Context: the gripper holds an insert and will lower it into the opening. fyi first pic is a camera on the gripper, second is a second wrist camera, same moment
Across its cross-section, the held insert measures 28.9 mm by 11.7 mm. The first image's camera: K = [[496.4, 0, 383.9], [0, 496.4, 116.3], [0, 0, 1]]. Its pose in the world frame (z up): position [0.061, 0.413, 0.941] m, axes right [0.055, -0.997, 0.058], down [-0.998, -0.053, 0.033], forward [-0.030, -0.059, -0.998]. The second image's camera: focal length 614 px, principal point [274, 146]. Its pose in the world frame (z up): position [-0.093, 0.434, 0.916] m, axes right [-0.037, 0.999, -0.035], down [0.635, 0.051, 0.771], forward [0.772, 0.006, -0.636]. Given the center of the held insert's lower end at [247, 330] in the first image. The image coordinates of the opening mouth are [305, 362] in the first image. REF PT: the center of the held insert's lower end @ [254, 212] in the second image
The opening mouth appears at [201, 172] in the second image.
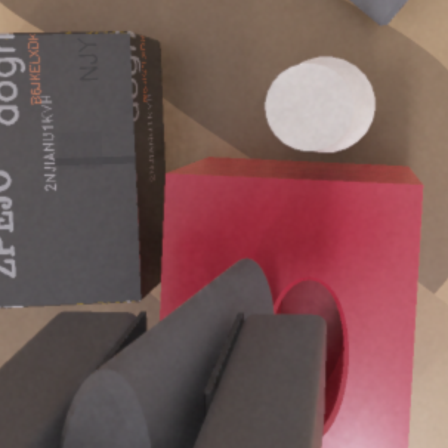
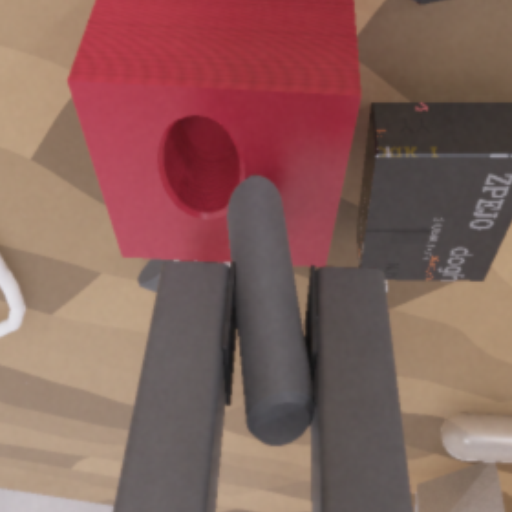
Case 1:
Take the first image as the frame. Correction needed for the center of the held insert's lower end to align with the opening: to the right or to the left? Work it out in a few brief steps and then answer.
Leading end at [247, 330], opening at [305, 362]
Gap along the axis ≈ 3.7 mm
Pushed straight in, it lands at [251, 322]
Its miss has a component of 63.5 px to the left
Scale that way ≈ 4.99 px/mm
Offset = 63.5 / 4.99 = 12.7 mm
=> Right

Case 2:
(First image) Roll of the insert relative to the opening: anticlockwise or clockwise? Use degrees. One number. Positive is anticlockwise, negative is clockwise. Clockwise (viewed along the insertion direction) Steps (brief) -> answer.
Across its leading end, its midline runs from [224, 328] to [270, 332]
Matched to the opening, that would run from [224, 328] to [270, 333]
So it's rolled about 1° anticlockwise
=> 1

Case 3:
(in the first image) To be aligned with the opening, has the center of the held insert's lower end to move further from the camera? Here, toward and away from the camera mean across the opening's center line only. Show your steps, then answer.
The first image: leading end at [247, 330], opening at [305, 362]
The second image: leading end at [254, 212], opening at [201, 172]
Let g be the gap along the axis, d the offset away from the first image's camera, and s the offset to the right in the first image
s ≈ -12.7 mm
In the first image it looks -3.7 mm out along the axis: 0.48 g + 0.87 d + 0.1 s = -3.7
In the second image it looks 6.7 mm out along the axis: 0.8 g - 0.59 d - 0.07 s = 6.7
Solving: g = 3.7 mm, d = -4.8 mm
=> Yes
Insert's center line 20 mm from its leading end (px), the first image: [197, 389]
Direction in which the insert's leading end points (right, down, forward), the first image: [0.10, -0.02, 0.99]
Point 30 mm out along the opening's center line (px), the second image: [182, 311]
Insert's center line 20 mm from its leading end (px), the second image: [265, 300]
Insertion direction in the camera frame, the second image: [0.04, -0.77, 0.64]
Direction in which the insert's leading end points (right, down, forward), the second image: [-0.13, -0.77, 0.62]
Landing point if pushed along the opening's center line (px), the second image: [255, 197]

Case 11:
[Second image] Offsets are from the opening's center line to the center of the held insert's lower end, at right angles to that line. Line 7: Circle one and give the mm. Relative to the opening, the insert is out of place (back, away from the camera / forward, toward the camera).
Back, away from the camera, 7.0 mm

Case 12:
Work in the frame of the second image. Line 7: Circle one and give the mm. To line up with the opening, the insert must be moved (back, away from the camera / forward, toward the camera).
Forward, toward the camera, 7.0 mm
